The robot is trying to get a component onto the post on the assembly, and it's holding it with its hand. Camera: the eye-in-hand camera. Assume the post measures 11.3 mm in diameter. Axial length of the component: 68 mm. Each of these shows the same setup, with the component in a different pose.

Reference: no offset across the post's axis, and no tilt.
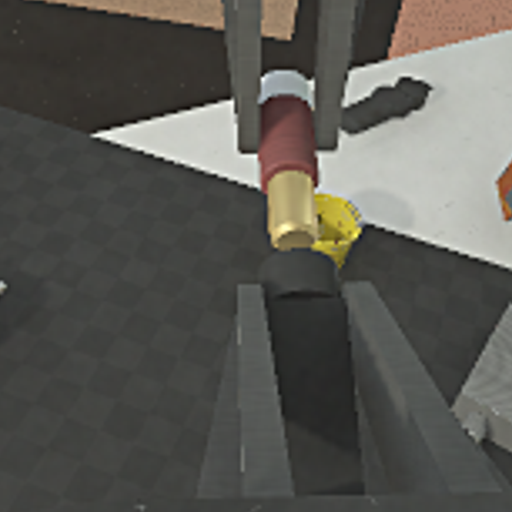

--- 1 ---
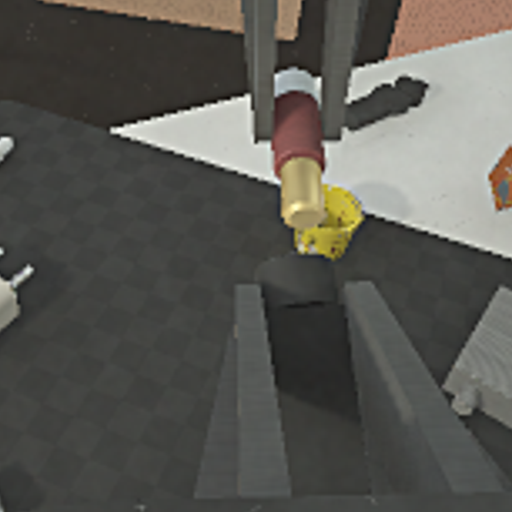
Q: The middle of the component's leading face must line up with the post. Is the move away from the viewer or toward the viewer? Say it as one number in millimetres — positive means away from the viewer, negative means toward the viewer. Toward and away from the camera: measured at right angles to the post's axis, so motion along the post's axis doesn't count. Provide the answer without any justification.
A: +18.5
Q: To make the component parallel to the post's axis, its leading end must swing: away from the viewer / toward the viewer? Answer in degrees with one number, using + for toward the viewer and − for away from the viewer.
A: -14.7
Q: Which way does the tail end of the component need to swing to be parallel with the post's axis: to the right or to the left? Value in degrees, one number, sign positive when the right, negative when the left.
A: -2.9
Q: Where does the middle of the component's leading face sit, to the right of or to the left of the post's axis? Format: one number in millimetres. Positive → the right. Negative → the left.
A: -3.9
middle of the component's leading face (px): x=293, y=267
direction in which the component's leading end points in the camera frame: [-0.10, -0.92, 0.39]

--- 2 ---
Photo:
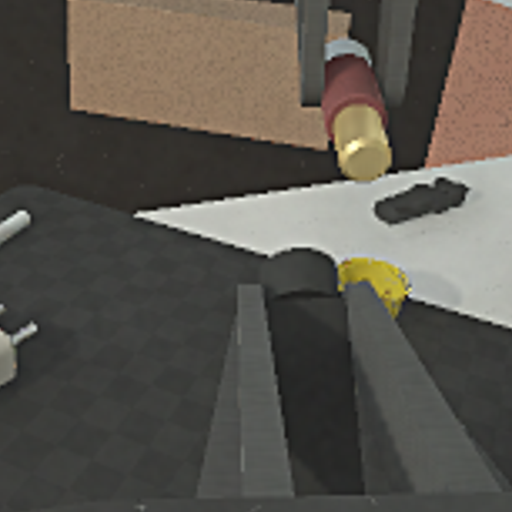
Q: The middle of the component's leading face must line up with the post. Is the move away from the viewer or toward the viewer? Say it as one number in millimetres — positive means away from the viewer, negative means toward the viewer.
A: -18.2
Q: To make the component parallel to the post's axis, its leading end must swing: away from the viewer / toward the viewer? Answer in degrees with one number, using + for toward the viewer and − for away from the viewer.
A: -15.2
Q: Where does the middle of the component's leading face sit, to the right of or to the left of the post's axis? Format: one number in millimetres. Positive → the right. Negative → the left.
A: -18.5
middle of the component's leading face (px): x=297, y=270
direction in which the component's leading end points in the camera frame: [-0.02, -0.80, 0.60]
